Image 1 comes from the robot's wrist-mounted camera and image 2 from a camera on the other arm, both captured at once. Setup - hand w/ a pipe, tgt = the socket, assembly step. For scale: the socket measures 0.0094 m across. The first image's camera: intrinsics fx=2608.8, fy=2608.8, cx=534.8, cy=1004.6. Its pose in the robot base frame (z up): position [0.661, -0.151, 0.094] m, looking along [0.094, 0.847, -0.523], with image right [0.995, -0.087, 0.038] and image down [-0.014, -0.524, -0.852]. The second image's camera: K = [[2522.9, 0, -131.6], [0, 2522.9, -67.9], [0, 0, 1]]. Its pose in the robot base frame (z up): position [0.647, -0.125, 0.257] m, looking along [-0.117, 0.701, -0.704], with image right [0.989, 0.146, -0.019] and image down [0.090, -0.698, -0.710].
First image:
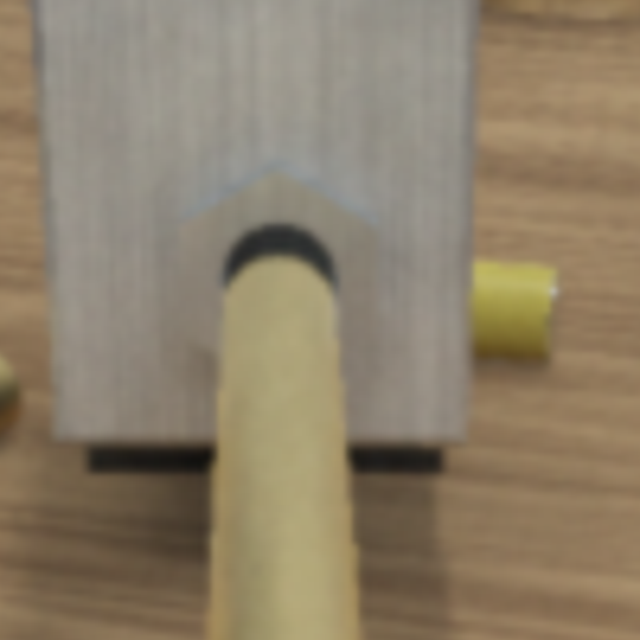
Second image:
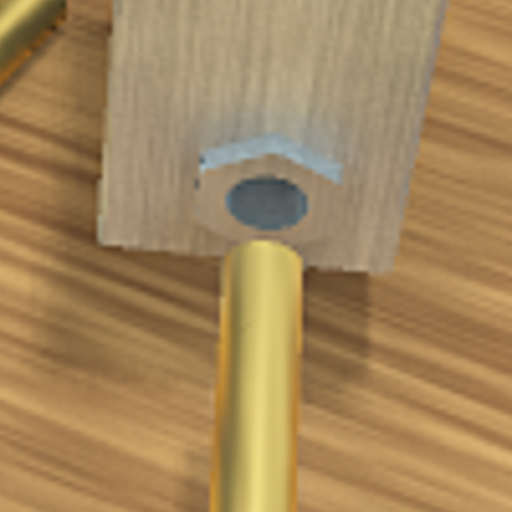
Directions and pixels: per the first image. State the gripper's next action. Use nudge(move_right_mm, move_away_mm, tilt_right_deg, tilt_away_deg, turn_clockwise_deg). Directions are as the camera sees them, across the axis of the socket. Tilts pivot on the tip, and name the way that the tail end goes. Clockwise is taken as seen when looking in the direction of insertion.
nudge(0.1, 0.1, 0, 0, 0)
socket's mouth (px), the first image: (279, 281)
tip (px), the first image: (279, 313)
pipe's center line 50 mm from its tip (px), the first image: (283, 557)
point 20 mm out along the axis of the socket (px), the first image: (281, 359)
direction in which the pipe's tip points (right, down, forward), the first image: [-0.09, -0.53, 0.85]
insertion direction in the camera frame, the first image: [-0.09, -0.52, 0.85]
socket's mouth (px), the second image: (267, 203)
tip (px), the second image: (263, 266)
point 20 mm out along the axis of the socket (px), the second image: (260, 347)
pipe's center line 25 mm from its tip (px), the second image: (254, 456)
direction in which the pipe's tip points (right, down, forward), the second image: [0.15, -0.70, 0.70]
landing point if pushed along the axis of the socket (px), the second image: (266, 203)
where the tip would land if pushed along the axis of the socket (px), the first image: (278, 280)
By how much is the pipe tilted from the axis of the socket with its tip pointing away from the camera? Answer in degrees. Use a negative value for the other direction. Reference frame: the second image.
0
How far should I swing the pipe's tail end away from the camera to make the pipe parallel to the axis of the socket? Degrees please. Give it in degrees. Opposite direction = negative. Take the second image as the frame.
0
